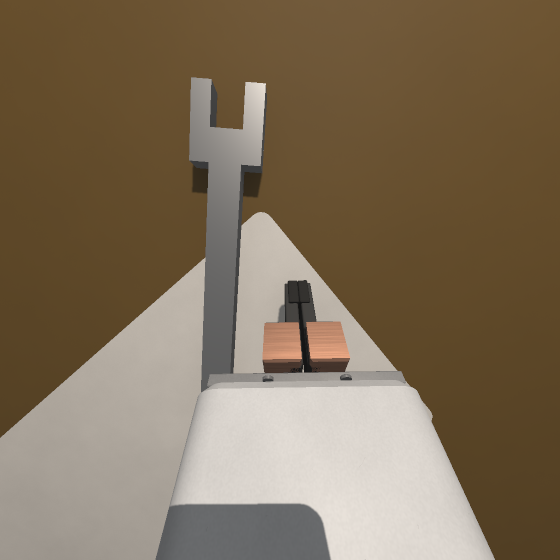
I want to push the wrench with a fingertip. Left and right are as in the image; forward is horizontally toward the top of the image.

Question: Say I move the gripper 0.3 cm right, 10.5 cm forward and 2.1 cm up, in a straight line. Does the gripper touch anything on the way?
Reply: No

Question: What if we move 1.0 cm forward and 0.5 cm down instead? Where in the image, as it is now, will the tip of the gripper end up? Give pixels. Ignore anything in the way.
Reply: [296, 278]

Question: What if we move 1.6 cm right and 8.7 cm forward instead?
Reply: [323, 158]

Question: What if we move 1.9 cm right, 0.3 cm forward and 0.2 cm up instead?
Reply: [325, 290]
